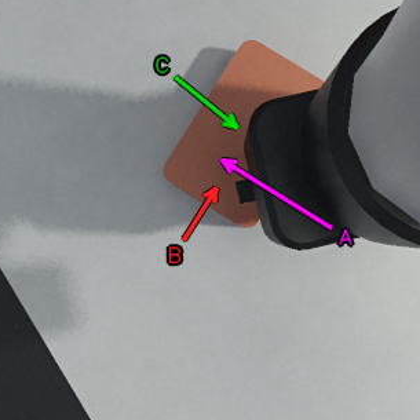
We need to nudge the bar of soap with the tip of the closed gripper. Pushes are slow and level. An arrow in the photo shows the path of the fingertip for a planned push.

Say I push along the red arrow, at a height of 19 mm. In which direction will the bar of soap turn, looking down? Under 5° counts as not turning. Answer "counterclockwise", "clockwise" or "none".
none
